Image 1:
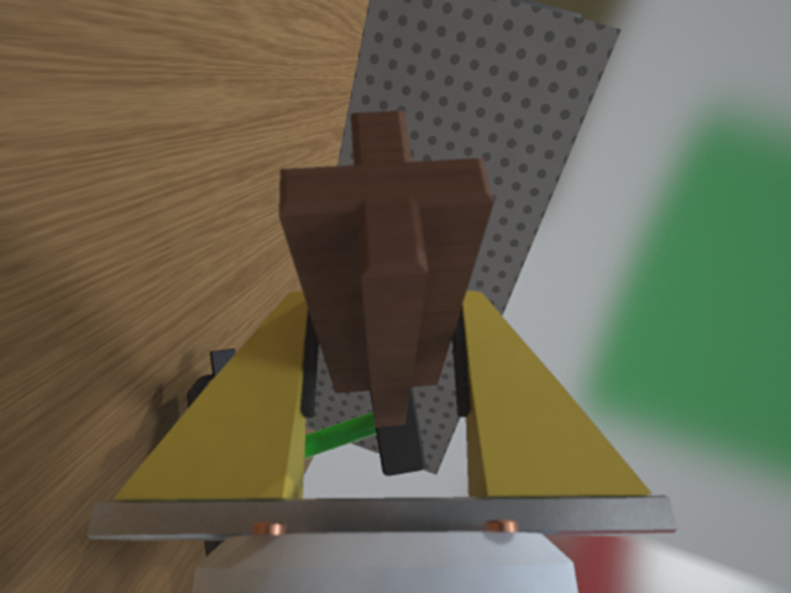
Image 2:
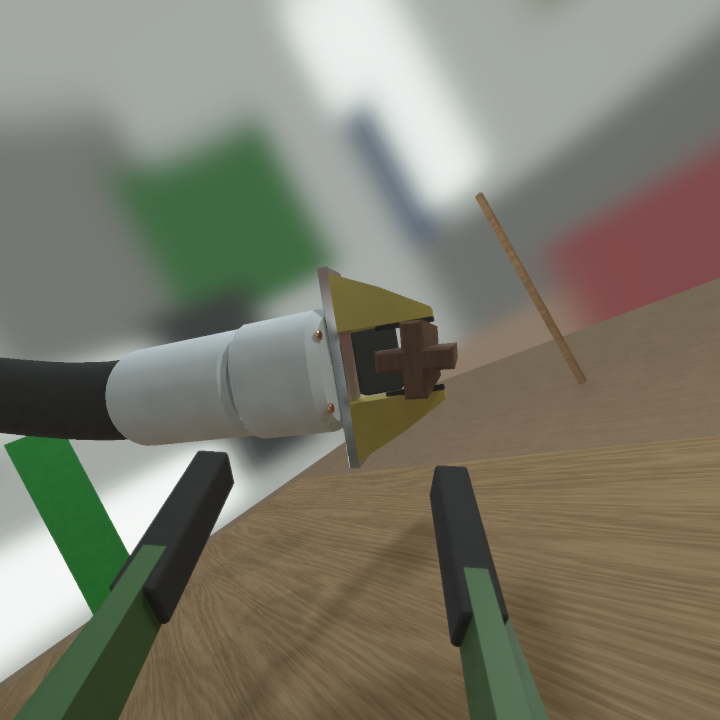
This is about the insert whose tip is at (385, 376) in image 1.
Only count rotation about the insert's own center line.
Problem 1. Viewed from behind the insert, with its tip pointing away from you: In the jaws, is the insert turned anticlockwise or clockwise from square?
anticlockwise
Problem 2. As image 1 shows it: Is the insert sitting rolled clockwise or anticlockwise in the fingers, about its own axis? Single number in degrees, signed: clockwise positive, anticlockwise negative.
-5
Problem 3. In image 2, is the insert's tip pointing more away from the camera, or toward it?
toward
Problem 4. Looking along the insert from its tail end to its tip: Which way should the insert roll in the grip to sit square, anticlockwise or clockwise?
clockwise
